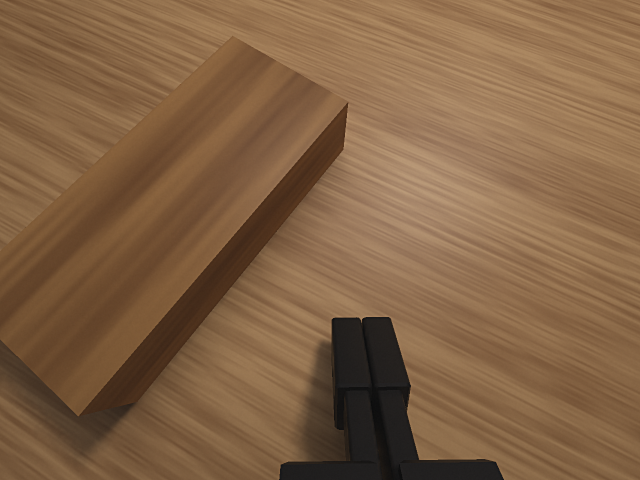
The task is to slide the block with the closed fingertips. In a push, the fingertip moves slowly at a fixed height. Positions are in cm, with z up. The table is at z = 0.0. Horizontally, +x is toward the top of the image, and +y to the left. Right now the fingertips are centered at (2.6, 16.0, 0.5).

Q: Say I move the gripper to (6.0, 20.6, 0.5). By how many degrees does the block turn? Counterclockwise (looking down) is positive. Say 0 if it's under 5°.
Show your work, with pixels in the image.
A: The push goes from (360, 337) to (200, 218).
In the image, it goes mostly left.
The center of mass is at (188, 207). Projected to the push's height, it's at (196, 216).
The push's line passes through the center of mass.
Pushing left, through the center of mass, slides it with almost no turn.
Answer: 0

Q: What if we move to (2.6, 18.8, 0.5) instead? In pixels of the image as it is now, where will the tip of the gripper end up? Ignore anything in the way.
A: (254, 337)

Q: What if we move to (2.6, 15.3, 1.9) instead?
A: (398, 333)
